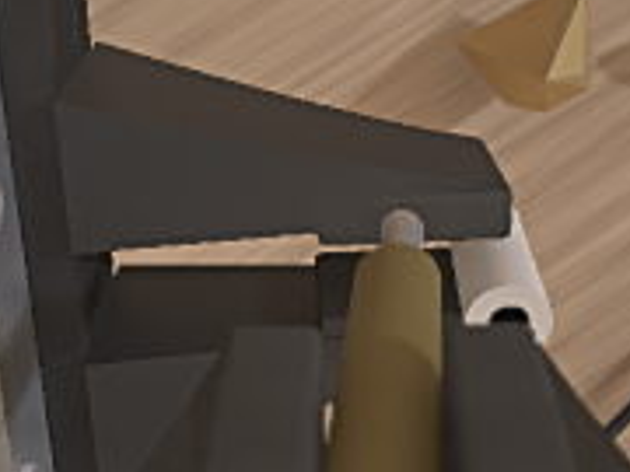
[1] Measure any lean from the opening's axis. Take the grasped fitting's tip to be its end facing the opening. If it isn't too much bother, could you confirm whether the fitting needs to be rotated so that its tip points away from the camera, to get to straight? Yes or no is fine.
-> No
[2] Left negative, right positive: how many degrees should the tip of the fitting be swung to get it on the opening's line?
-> -4.0°
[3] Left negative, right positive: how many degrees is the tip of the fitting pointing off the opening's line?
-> 4.0°
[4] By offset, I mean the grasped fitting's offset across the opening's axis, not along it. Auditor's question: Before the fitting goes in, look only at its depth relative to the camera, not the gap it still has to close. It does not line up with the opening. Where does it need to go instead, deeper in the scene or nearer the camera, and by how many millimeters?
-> Deeper in the scene, 15 mm
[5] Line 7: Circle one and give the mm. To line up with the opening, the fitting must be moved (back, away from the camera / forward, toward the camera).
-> Back, away from the camera, 15 mm
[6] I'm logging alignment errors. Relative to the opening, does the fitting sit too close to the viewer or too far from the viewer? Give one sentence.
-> It sits too close to the viewer.
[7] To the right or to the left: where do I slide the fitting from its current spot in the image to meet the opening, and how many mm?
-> To the right, 9 mm
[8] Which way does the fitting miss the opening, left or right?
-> left
